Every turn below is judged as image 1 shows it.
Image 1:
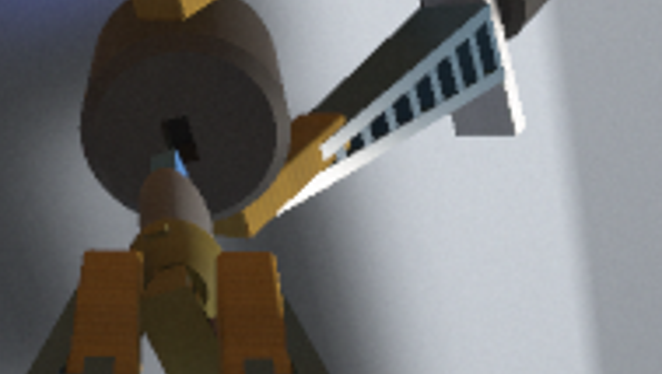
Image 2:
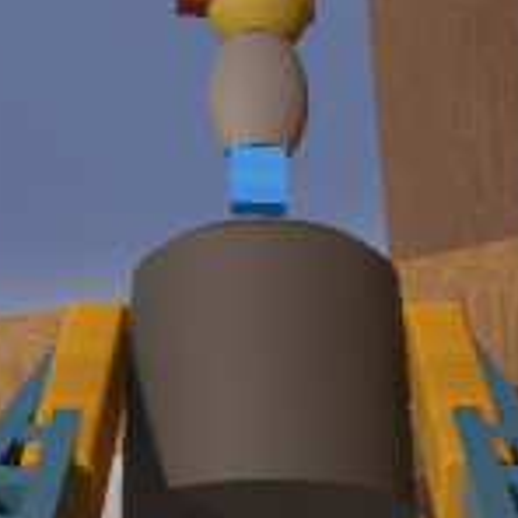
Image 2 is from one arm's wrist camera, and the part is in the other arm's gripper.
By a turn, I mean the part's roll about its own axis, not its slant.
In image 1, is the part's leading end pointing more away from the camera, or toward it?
away
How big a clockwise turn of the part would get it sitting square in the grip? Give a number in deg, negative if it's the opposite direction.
22
